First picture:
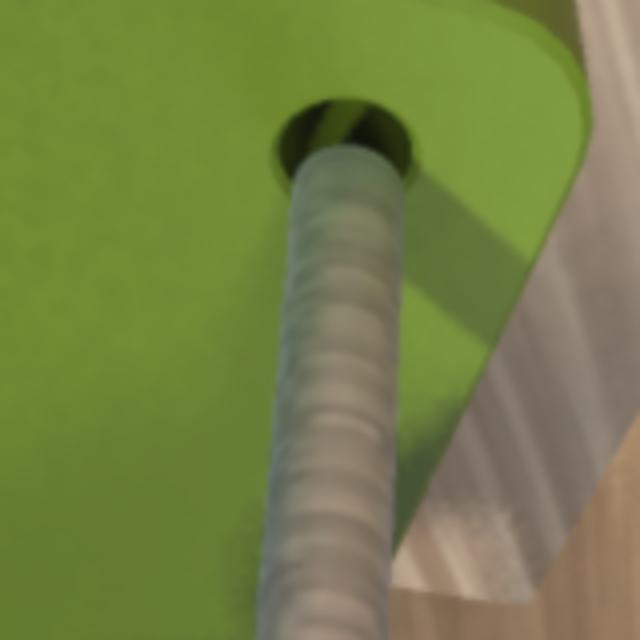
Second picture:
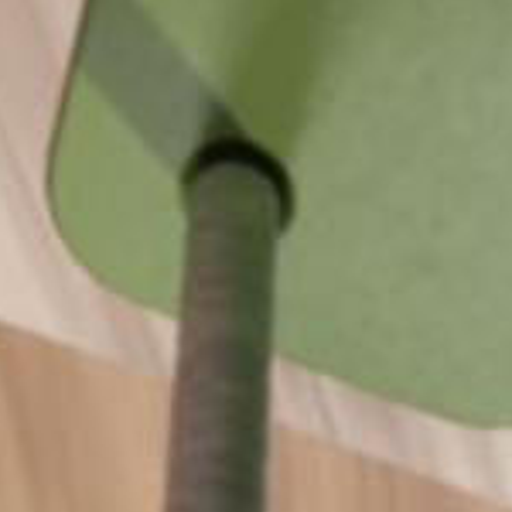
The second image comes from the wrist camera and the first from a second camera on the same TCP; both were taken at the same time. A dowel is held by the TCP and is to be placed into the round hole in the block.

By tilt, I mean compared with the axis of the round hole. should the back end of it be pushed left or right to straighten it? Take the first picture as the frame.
right

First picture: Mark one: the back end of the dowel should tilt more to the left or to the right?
right

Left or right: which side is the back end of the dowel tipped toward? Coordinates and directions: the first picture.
Left

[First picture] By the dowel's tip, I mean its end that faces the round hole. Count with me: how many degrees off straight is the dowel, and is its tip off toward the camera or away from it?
8 degrees, away from the camera.
